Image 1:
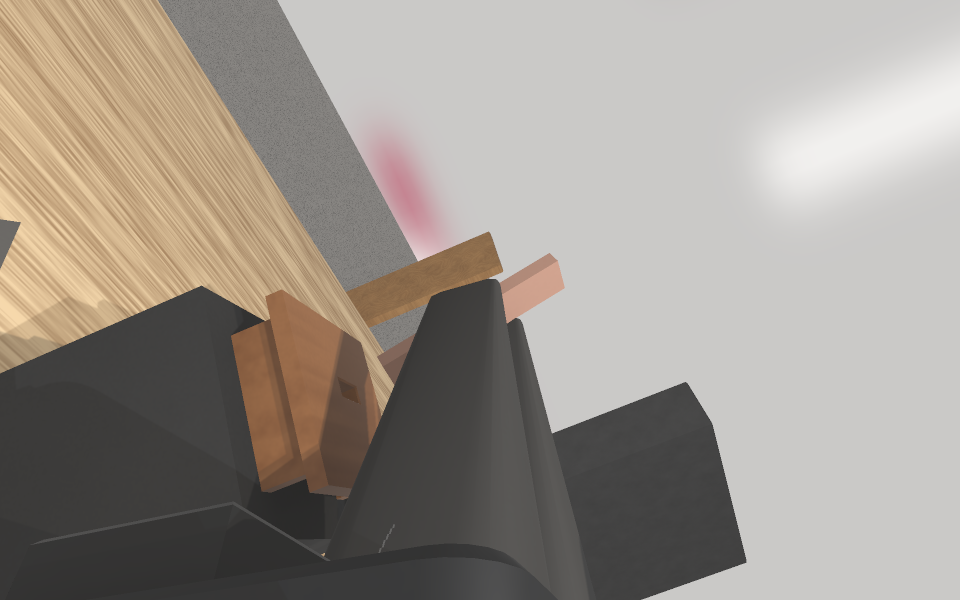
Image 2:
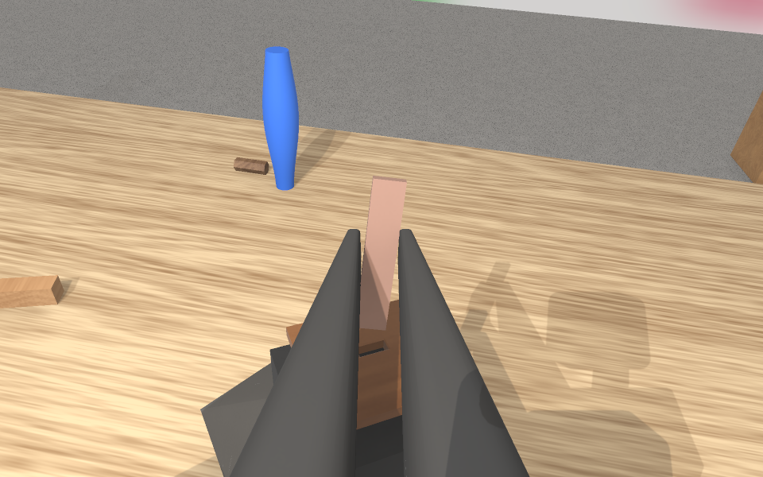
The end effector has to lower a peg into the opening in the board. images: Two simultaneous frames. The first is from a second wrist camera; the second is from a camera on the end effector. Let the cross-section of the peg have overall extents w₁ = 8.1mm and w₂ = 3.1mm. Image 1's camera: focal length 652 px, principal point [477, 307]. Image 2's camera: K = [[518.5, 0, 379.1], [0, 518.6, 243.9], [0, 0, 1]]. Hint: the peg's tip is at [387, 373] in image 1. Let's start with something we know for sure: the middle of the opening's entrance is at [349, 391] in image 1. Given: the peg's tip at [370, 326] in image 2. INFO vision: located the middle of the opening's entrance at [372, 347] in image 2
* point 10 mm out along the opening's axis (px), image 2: [374, 321]

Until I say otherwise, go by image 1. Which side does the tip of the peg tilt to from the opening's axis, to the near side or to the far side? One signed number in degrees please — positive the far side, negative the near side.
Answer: -14

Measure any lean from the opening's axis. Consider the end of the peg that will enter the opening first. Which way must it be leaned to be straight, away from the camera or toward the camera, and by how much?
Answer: Away from the camera, 14°

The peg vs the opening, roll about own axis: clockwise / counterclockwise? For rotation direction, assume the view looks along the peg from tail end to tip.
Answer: clockwise

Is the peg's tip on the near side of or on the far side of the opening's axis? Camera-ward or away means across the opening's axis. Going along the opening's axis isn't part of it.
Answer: near side
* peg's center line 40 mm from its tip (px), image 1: [557, 270]
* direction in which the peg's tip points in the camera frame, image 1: [-0.85, 0.51, -0.15]
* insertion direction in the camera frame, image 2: [-0.06, 0.80, 0.59]
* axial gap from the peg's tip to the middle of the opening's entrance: 9 mm
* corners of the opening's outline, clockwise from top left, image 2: [355, 346], [383, 339], [388, 348], [360, 356]
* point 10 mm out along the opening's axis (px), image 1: [395, 372]
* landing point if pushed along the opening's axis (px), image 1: [347, 390]
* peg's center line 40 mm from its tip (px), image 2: [389, 178]

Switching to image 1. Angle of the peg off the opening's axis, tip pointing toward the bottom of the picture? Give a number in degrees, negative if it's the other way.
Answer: 9

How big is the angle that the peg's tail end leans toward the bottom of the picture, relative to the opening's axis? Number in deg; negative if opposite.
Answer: -9
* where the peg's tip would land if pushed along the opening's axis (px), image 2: [368, 348]

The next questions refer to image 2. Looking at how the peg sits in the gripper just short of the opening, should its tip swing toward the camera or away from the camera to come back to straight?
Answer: Its tip should swing 16° away from the camera.

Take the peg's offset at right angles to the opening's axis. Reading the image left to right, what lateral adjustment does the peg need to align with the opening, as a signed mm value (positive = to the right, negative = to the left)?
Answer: +1 mm

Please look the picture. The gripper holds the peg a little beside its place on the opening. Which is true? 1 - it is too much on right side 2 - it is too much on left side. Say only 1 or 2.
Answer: 2
